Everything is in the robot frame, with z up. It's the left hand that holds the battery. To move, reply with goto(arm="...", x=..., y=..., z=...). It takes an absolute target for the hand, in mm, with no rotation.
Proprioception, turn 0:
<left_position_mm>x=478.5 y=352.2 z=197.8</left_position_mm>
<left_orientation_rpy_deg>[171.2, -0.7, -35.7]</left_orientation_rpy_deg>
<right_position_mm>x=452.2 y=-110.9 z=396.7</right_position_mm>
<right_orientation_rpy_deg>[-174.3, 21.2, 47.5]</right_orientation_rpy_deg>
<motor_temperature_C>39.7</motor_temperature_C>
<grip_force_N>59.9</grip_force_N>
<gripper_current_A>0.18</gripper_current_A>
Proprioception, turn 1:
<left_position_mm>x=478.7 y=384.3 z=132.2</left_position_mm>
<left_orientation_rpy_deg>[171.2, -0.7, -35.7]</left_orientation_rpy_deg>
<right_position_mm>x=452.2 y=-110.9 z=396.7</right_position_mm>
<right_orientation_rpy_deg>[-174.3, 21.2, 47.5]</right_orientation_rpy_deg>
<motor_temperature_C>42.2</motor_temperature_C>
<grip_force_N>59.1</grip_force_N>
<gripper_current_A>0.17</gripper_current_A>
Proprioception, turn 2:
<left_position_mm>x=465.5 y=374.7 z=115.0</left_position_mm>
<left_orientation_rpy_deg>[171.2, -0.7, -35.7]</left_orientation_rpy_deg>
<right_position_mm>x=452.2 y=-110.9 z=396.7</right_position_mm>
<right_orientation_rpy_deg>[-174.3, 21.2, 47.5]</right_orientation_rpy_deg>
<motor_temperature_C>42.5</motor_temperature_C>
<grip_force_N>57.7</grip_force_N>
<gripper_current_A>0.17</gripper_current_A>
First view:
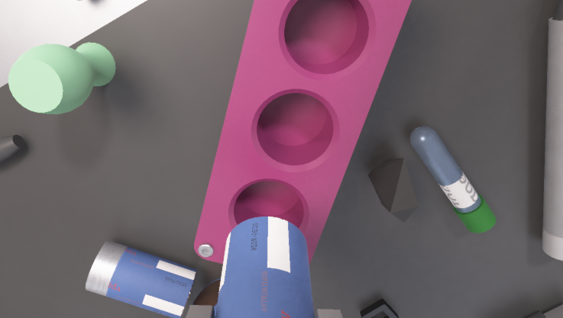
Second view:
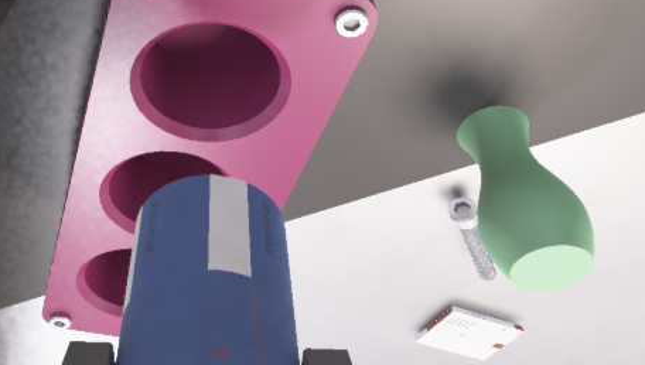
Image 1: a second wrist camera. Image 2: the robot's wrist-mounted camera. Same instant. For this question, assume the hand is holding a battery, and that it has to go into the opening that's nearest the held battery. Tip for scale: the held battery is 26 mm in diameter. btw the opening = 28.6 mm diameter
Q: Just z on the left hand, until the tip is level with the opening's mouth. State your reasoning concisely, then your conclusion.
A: Now at x=465.5 y=374.7 z=115.0
Move by x=0.0 y=0.0 z=-30.4
x: 465.5 + 0.0 = 465.5
y: 374.7 + 0.0 = 374.7
z: 115.0 - 30.4 = 84.6
Answer: goto(arm="left", x=465.5, y=374.7, z=84.6)
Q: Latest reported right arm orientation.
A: [-174.3, 21.2, 47.5]
